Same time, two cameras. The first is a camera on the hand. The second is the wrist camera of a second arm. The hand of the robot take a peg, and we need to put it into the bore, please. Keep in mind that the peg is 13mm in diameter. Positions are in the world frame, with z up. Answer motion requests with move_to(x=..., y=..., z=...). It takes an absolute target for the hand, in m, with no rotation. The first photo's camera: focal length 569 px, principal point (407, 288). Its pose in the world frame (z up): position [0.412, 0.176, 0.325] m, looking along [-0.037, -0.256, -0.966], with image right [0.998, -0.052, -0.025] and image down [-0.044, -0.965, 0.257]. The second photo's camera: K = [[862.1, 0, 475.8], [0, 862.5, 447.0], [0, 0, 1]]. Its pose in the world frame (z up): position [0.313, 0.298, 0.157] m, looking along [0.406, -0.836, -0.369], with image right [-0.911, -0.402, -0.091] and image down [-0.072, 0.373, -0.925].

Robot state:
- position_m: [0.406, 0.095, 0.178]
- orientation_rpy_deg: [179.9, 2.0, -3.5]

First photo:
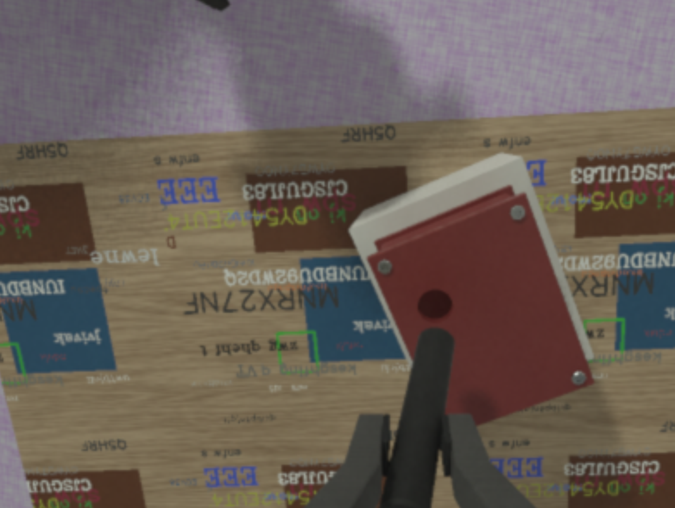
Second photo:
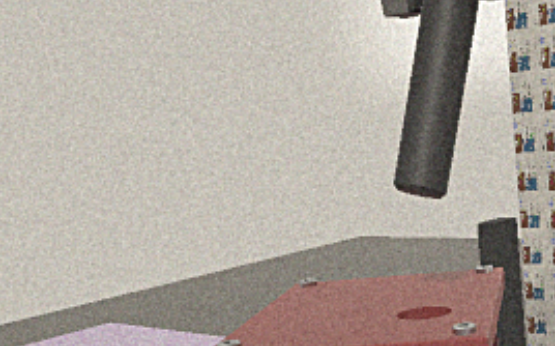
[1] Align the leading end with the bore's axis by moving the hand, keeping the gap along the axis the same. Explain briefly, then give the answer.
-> Now at [0.406, 0.095, 0.178]
Move by [0.000, 0.004, 0.000]
x: 0.406 + 0.000 = 0.406
y: 0.095 + 0.004 = 0.099
z: 0.178 + 0.000 = 0.178
Answer: move_to(x=0.406, y=0.099, z=0.178)
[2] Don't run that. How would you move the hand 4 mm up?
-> move_to(x=0.406, y=0.095, z=0.182)
